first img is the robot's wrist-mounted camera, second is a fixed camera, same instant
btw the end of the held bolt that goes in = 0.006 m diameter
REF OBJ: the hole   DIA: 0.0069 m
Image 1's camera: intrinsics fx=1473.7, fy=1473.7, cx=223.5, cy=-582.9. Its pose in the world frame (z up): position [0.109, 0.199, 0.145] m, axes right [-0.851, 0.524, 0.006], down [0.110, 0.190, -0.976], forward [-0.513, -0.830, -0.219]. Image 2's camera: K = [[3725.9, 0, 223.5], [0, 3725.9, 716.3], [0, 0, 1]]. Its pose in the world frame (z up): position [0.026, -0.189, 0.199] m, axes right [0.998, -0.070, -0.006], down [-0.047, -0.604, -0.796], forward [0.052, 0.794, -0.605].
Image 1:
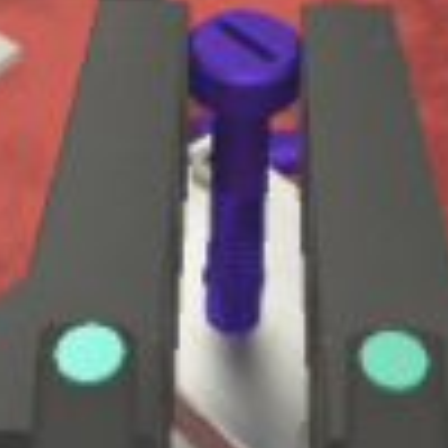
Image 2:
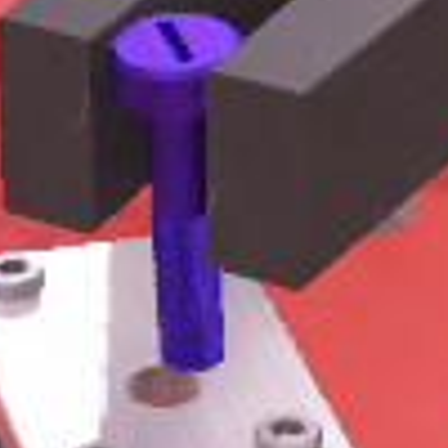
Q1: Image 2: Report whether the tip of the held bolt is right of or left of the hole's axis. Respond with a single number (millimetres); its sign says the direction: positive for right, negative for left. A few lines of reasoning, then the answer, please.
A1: Bottom at x=192, y=356, hole at x=163, y=386
Gap along the axis ≈ 0.2 mm
Pushed straight in, it lands at x=192, y=358
Its miss has a component of 29.2 px right
Scale that way ≈ 11.33 px/mm
Offset = 29.2 / 11.33 = 2.6 mm
Final answer: +2.6
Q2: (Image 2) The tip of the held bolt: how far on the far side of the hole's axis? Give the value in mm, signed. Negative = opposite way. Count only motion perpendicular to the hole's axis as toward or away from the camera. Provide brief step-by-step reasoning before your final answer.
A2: Image 2: bottom at x=192, y=356, hole at x=163, y=386
Image 1: bottom at x=233, y=314, hole at x=233, y=276
Let g be the gap along the axis, d the offset away from image 2's camera, and s the offset to the right in image 2
s ≈ 2.6 mm
In image 2 it looks 2.6 mm out along the axis: 0.85 g + 0.53 d = 2.6
In image 1 it looks -3.3 mm out along the axis: 0.73 g - 0.59 d - 0.33 s = -3.3
Solving: g = 0.3 mm, d = 4.5 mm
Final answer: +4.5
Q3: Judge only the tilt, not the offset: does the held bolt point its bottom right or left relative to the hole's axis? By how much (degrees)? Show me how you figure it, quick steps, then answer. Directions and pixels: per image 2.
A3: Bottom at x=192, y=356
30 mm back along its center line: x=175, y=51
If it were straight, that would be at x=188, y=50
The difference has a component of 12.8 px left
At about 11.93 px/mm, that's 12.8 / 11.93 = 1.1 mm
Its back end leans asin(1.1 / 30) = 2° that way, so its bottom points right
Final answer: Right, 2°
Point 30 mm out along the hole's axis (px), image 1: x=236, y=21
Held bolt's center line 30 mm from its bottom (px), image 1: x=244, y=49
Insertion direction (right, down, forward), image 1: [-0.01, 0.98, 0.22]
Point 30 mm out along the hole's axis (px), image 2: x=158, y=78
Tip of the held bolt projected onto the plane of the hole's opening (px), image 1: x=233, y=316
